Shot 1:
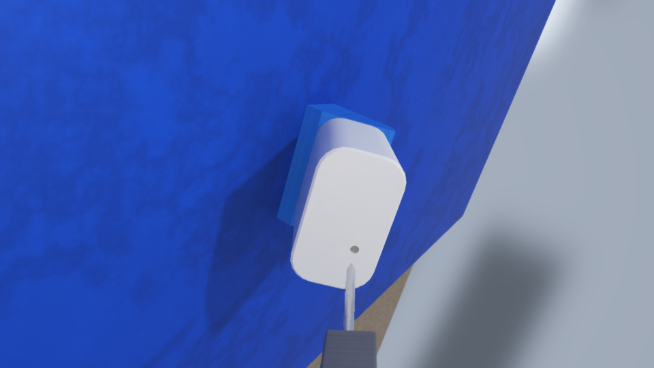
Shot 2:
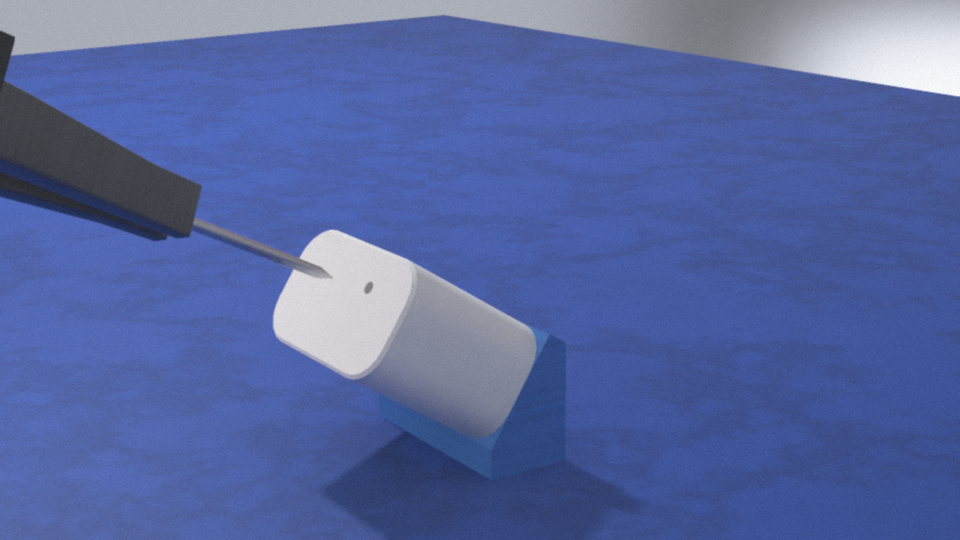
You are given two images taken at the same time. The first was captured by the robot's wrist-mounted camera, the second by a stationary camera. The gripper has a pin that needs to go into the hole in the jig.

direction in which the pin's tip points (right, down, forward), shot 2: [0.73, 0.31, 0.61]
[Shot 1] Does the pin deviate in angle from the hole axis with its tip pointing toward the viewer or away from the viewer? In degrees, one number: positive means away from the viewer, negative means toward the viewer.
2
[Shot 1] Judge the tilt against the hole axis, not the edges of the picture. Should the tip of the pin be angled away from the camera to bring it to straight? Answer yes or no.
no
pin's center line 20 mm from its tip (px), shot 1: [350, 292]
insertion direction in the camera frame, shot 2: [0.70, 0.40, 0.60]
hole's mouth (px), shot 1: [354, 249]
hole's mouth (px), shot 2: [368, 287]
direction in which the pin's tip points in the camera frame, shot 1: [0.08, -0.35, 0.93]
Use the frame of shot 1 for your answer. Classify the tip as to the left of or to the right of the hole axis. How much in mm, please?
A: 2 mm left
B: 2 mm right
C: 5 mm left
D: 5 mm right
A
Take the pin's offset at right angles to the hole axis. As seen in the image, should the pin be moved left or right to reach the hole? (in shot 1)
Right
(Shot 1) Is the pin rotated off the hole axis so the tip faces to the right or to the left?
right
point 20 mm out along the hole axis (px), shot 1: [358, 276]
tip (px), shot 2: [332, 277]
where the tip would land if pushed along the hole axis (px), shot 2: [364, 294]
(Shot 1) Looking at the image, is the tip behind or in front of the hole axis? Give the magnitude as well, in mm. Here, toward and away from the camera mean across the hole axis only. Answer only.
1 mm in front
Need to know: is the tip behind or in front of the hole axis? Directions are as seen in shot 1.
in front
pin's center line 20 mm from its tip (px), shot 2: [274, 255]
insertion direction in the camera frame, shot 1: [-0.02, -0.37, 0.93]
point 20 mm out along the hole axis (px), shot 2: [315, 259]
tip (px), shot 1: [351, 263]
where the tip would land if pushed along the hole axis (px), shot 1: [349, 248]
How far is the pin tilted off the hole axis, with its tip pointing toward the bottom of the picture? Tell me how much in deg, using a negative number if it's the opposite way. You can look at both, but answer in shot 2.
-6
